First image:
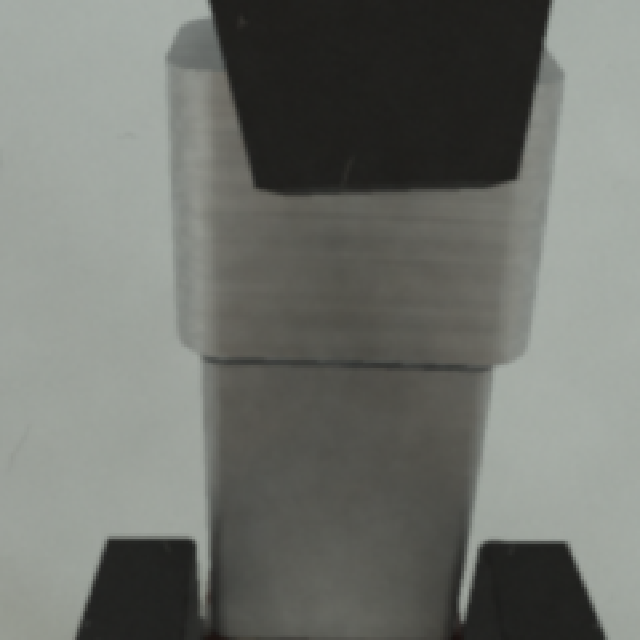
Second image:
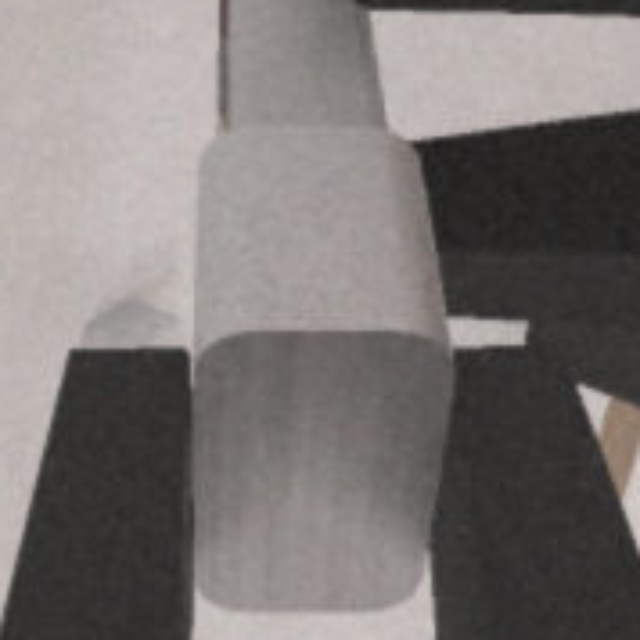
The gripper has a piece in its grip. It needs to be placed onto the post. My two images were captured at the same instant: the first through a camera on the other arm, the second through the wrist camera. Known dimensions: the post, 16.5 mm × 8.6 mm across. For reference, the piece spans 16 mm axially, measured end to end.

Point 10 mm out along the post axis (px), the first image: [354, 167]
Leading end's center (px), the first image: [351, 312]
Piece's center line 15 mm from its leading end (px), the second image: [315, 471]
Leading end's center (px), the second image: [303, 271]
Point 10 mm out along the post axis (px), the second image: [313, 388]
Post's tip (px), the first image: [347, 329]
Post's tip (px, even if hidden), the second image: [306, 262]
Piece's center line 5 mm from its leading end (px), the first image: [355, 234]
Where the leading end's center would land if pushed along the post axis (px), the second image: [303, 259]
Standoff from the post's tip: 1.0 mm
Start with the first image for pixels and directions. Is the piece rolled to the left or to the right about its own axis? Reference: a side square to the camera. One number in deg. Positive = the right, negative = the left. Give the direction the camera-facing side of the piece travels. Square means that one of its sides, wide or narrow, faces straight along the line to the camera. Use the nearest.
3
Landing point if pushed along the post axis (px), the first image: [351, 327]
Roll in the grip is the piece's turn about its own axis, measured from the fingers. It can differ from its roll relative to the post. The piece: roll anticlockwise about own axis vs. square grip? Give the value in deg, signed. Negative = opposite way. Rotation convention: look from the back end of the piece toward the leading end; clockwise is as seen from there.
-1
